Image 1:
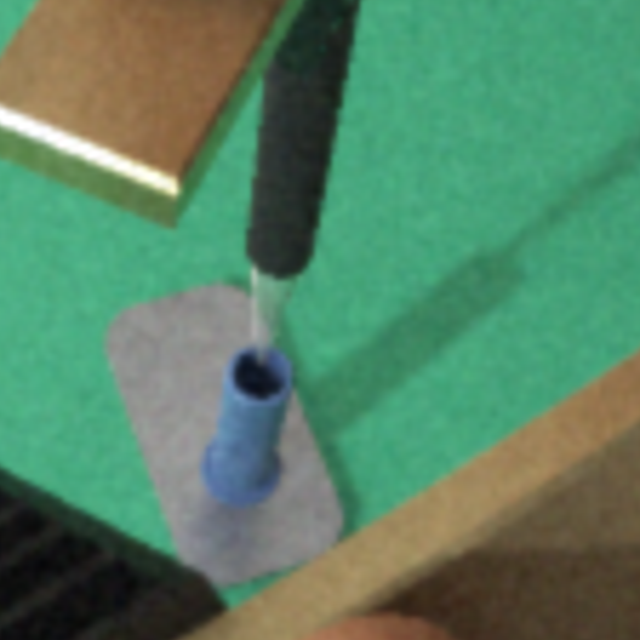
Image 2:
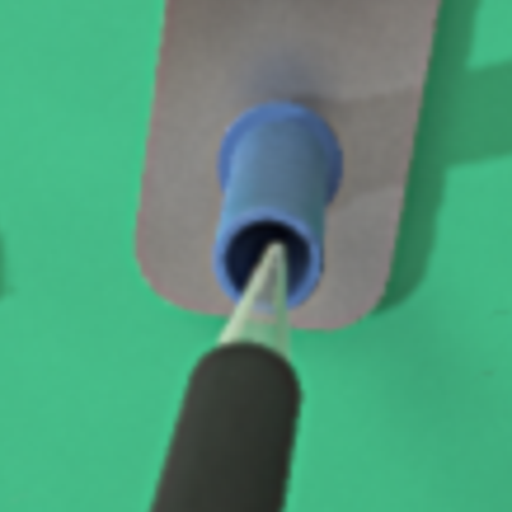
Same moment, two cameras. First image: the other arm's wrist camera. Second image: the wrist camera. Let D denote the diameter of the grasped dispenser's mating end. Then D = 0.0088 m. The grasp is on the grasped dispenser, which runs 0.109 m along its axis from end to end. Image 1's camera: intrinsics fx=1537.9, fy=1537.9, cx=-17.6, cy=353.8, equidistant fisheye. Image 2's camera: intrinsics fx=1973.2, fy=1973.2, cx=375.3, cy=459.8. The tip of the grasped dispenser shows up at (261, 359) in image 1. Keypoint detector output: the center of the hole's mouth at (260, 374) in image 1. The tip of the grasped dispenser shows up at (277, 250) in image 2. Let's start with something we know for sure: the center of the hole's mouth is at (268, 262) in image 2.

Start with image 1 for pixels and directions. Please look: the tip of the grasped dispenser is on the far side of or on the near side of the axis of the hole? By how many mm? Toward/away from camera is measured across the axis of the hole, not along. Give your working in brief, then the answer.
Image 1: tip at (261, 359), hole at (260, 374)
Image 2: tip at (277, 250), hole at (268, 262)
Let g be the gap along the axis, d the offset away from image 1's camera, and s the offset to the right in image 1
s ≈ -0.4 mm
In image 1 it looks 2.7 mm out along the axis: 0.46 g + 0.89 d = 2.7
In image 2 it looks -1.4 mm out along the axis: 0.3 g - 0.8 d + 0.51 s = -1.4
Solving: g = 1.7 mm, d = 2.1 mm
Answer: 2.1 mm to the far side
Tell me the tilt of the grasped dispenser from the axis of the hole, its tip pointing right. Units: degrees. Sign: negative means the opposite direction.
1
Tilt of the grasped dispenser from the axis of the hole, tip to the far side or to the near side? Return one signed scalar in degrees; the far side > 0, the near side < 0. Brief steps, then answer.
Tip at (261, 359)
50 mm back along its center line: (283, 221)
If it were straight, that would be at (290, 208)
The difference has a component of 13.2 px to the near side
At about 5.47 px/mm, that's 13.2 / 5.47 = 2.4 mm
Its tail end leans asin(2.4 / 50) = 3° that way, so its tip points to the far side
Answer: 3
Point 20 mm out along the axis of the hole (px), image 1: (271, 321)
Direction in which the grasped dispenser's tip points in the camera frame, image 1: [0.09, 0.42, 0.90]
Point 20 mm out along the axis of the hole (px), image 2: (261, 320)
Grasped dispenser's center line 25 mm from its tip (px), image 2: (258, 331)
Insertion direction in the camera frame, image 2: [-0.01, -0.40, 0.92]
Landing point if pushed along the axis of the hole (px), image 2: (277, 246)
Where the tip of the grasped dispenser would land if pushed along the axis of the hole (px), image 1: (260, 363)
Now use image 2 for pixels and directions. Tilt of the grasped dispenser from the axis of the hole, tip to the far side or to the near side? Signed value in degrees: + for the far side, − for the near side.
-2
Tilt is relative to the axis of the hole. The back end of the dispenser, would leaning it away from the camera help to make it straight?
No
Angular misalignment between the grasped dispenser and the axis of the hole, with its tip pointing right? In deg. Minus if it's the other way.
2
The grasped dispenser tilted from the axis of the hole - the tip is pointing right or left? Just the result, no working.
Right
